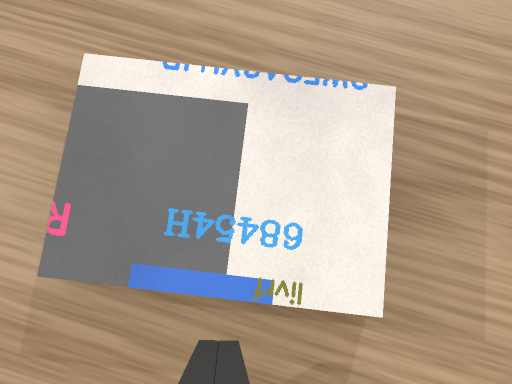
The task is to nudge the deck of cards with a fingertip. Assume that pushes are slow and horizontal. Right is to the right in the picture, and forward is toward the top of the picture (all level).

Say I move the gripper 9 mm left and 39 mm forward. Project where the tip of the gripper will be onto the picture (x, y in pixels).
(191, 222)

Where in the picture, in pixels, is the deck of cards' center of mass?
(226, 185)

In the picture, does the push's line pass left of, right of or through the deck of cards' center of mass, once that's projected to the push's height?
Left of it

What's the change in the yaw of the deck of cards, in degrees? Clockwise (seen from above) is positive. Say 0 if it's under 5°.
9

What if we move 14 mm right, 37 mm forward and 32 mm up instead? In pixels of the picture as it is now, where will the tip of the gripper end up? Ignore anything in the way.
(274, 208)
